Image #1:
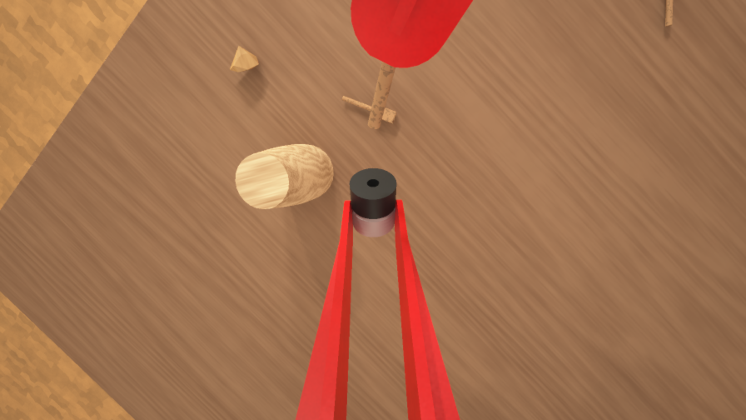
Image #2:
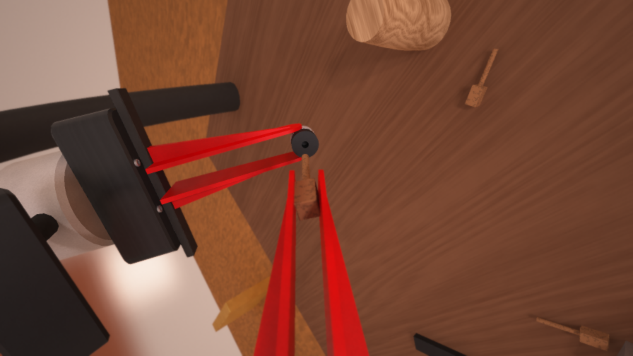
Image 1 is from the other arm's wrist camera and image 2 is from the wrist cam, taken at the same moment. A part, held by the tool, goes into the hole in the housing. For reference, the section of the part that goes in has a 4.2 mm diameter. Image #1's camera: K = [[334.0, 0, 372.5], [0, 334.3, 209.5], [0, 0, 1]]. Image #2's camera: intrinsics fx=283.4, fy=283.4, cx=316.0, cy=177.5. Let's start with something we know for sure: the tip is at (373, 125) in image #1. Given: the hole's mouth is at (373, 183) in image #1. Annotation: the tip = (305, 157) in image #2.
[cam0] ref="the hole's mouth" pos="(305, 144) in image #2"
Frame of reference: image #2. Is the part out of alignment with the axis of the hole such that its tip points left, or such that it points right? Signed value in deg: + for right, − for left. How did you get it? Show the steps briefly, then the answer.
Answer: Tip at (305, 157)
50 mm back along its center line: (307, 210)
If it were straight, that would be at (314, 187)
The difference has a component of 7.0 px left
At about 2.28 px/mm, that's 7.0 / 2.28 = 3.1 mm
Its tail end leans asin(3.1 / 50) = 4° that way, so its tip points right
So: 4

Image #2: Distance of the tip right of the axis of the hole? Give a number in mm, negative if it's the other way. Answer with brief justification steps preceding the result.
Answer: Tip at (305, 157), hole at (305, 144)
Gap along the axis ≈ 27.8 mm
Pushed straight in, it lands at (301, 146)
Its miss has a component of 3.4 px left
Scale that way ≈ 1.46 px/mm
Offset = 3.4 / 1.46 = 2.3 mm
So: -2.3

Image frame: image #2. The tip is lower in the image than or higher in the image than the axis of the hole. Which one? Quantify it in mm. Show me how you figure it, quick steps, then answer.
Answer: Tip at (305, 157), hole at (305, 144)
Gap along the axis ≈ 27.8 mm
Pushed straight in, it lands at (301, 146)
Its miss has a component of 1.7 px down in the image
Scale that way ≈ 1.43 px/mm
Offset = 1.7 / 1.43 = 1.2 mm
So: lower, 1.2 mm

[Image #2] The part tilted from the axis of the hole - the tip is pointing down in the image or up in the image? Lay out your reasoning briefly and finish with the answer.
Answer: Tip at (305, 157)
50 mm back along its center line: (307, 210)
If it were straight, that would be at (314, 187)
The difference has a component of 23.9 px down in the image
At about 2.1 px/mm, that's 23.9 / 2.1 = 11.4 mm
Its tail end leans asin(11.4 / 50) = 13° that way, so its tip points up in the image
So: up
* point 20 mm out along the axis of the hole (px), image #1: (372, 140)
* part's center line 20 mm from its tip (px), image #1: (387, 69)
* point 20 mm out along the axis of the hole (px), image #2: (307, 151)
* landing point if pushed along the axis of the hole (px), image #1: (374, 187)
